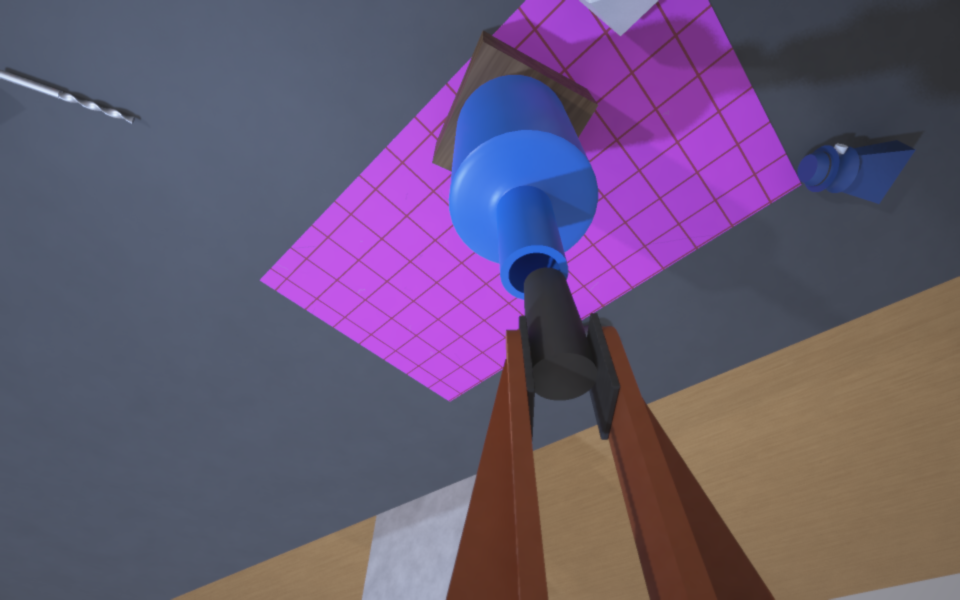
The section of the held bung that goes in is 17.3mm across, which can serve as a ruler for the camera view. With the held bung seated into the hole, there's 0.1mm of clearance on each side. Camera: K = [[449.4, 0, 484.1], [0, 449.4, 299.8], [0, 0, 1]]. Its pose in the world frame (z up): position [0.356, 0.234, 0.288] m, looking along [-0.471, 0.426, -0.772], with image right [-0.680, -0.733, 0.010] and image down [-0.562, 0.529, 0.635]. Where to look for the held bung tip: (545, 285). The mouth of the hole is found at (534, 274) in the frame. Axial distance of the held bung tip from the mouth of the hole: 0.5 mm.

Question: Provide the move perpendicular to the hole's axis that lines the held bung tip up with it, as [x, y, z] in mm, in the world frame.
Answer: [6.0, -0.1, 0.0]
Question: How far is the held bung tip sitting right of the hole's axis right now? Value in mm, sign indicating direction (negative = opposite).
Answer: 3.0
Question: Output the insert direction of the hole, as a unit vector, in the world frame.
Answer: [0.00, 0.00, -1.00]
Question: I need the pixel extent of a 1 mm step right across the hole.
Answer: 3.0
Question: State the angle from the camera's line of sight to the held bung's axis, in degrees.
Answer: 36.0 degrees
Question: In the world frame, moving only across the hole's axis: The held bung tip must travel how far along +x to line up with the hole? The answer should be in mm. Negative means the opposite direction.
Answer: 6.0
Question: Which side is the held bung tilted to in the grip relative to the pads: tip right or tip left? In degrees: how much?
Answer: Right, 0.3 degrees
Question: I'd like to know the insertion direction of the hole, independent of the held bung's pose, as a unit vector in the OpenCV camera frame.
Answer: [-0.01, -0.64, 0.77]
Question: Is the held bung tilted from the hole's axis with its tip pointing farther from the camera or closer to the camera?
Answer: Farther
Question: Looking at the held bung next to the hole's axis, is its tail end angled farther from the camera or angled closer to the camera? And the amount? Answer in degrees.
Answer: Closer, 2.4 degrees
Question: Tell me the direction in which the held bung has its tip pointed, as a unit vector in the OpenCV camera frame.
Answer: [0.00, -0.60, 0.80]
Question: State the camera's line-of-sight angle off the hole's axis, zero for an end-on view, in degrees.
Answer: 36.7 degrees
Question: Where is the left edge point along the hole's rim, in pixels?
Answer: (508, 278)
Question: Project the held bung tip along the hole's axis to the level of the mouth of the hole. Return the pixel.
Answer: (545, 284)
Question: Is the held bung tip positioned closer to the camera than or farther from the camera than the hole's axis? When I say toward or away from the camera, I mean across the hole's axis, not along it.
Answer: Farther
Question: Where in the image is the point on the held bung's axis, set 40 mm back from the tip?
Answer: (561, 370)
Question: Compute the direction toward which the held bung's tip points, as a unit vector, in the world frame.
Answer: [-0.03, 0.02, -1.00]
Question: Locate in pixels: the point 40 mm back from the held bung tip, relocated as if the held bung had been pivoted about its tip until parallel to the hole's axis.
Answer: (561, 374)
